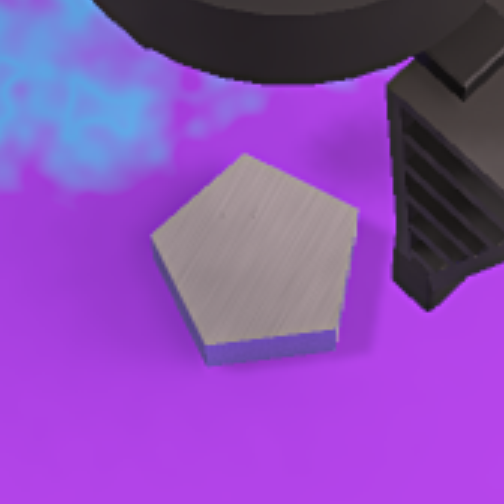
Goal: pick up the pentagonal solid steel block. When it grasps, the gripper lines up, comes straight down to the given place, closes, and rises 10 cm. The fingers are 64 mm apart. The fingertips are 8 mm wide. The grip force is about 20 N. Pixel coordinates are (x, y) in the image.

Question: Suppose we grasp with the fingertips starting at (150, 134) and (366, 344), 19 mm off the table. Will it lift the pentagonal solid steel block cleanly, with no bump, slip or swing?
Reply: No.
